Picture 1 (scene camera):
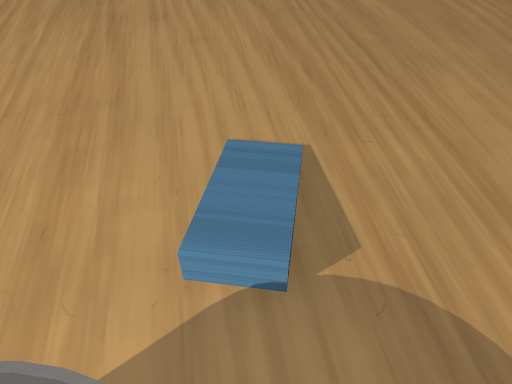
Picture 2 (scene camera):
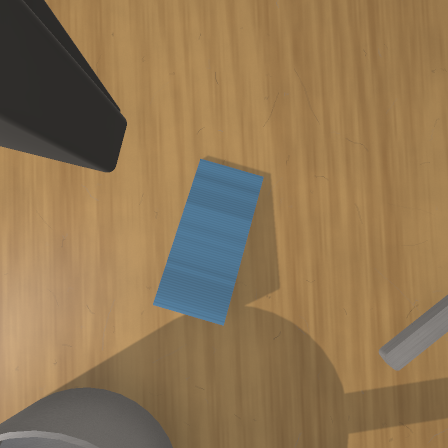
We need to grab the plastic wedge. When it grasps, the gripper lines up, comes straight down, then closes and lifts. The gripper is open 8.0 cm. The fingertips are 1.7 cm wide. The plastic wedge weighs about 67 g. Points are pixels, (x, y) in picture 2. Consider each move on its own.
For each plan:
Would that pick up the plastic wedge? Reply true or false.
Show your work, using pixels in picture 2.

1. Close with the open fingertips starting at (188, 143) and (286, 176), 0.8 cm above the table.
Way in: clear.
Between the pads: nothing. They close 0.5 cm short of it.
Answer: false

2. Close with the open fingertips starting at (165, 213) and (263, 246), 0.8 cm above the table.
Way in: clear.
The fingers overlap it by 0.6 cm from their tips.
Width at the pads: 5.2 cm
Once gripped, the pads press on it head-on.
Weight: about 67 g
Center of mass: (206, 255), 2.0 cm horizontally from the middle of where it's gripped
The pads can hold that.
Answer: true
